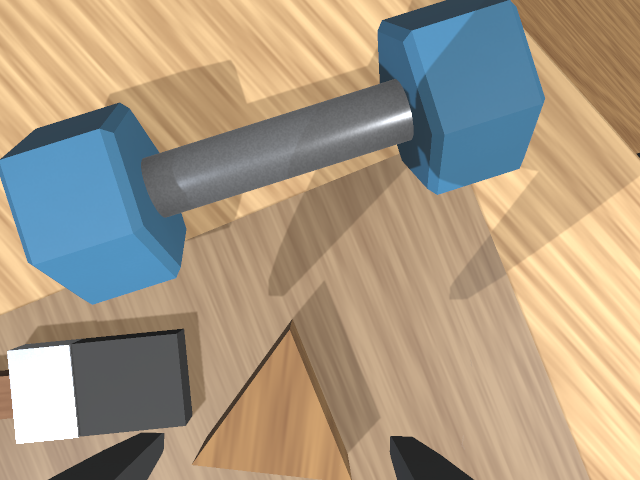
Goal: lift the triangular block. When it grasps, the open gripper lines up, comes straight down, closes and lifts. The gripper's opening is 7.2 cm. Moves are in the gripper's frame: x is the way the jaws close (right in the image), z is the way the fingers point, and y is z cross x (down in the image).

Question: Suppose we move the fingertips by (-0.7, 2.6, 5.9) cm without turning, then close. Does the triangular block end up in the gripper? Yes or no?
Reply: Yes

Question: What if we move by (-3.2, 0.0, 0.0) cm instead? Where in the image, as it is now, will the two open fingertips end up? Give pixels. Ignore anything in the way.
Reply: (62, 439) and (289, 442)

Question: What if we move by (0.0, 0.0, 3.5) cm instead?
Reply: (191, 404) and (376, 407)

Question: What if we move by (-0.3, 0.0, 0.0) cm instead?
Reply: (155, 440) and (381, 443)
